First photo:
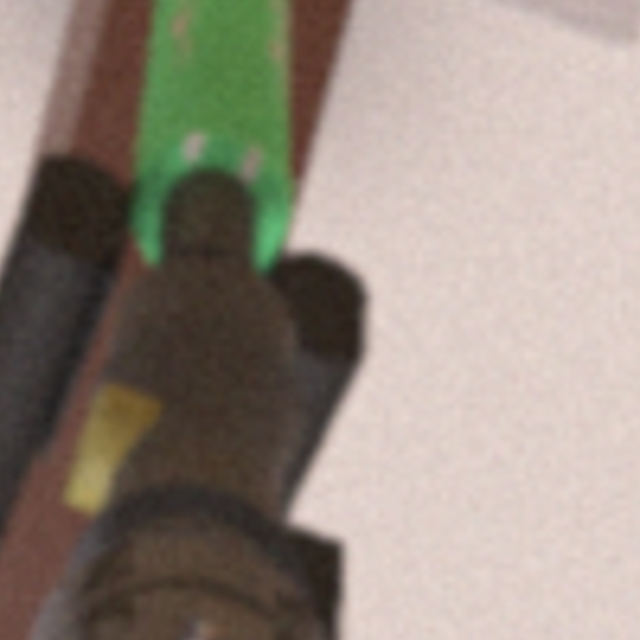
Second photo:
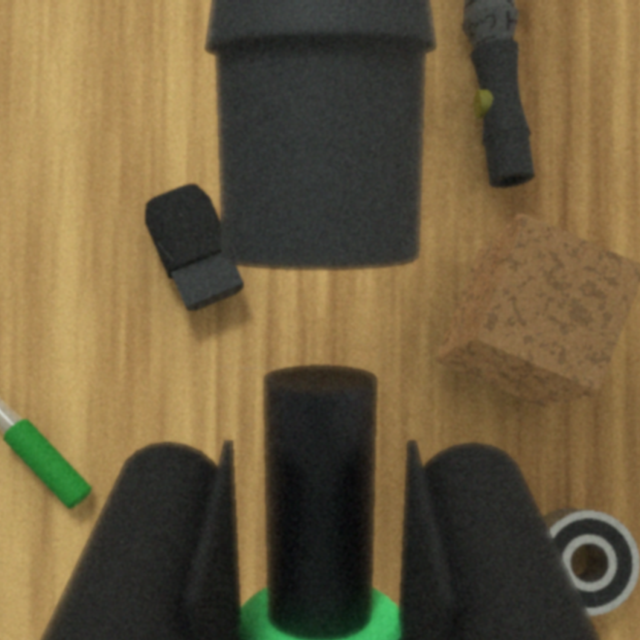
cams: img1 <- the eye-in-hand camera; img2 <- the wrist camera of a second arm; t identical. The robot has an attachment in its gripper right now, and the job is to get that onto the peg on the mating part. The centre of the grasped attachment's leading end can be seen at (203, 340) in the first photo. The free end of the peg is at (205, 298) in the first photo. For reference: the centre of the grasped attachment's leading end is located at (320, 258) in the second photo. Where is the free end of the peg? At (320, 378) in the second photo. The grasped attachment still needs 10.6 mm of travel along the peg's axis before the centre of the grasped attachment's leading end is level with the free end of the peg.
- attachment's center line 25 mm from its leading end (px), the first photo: (195, 452)
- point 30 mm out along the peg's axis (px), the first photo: (198, 425)
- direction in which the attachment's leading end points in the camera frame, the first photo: [-0.04, -0.55, 0.83]
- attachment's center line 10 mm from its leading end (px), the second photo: (320, 137)
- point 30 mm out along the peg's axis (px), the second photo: (320, 13)
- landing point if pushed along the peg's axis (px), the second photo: (320, 378)
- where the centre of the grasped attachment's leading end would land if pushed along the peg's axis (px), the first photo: (205, 298)

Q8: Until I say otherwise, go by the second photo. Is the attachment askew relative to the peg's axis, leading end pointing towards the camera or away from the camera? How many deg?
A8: 0°

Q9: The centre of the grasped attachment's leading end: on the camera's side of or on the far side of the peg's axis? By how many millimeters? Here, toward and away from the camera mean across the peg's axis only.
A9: 0.0 mm

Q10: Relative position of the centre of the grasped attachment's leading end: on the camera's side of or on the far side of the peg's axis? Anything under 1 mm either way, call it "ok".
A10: ok
